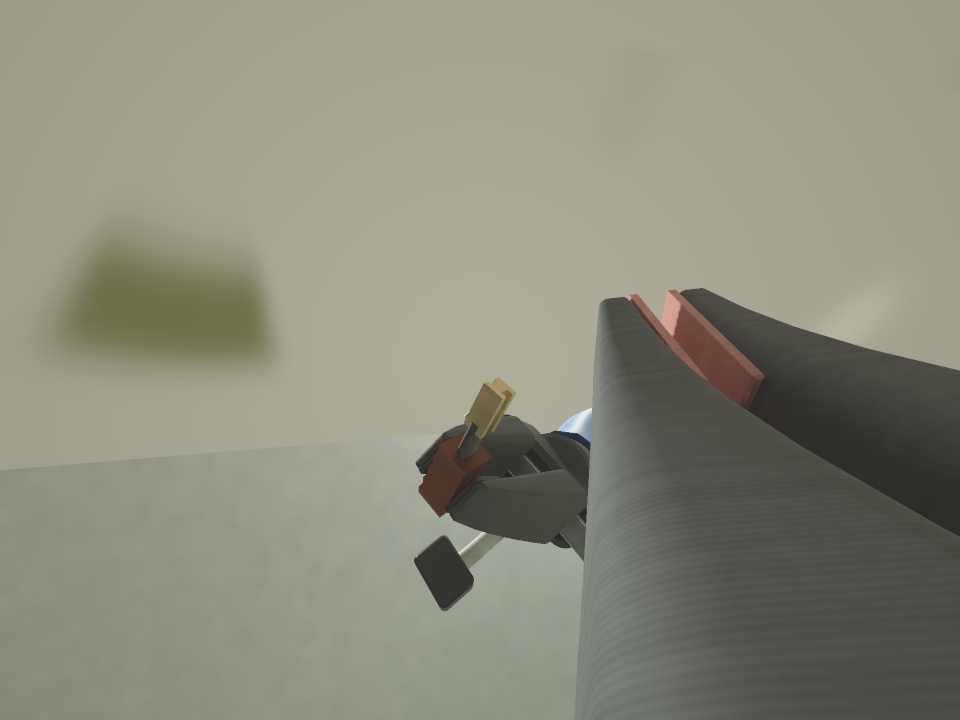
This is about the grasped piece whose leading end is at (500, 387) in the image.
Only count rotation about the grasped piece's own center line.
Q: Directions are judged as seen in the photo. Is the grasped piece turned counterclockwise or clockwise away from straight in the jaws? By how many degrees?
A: 6° counterclockwise
